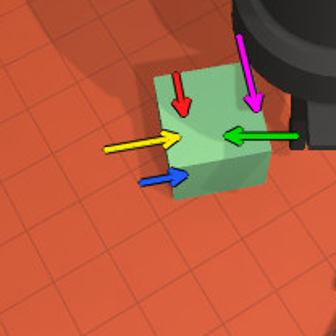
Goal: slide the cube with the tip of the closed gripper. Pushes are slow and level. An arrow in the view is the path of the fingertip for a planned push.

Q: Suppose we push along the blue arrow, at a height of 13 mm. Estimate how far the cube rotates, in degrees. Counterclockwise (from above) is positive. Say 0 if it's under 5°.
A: 7
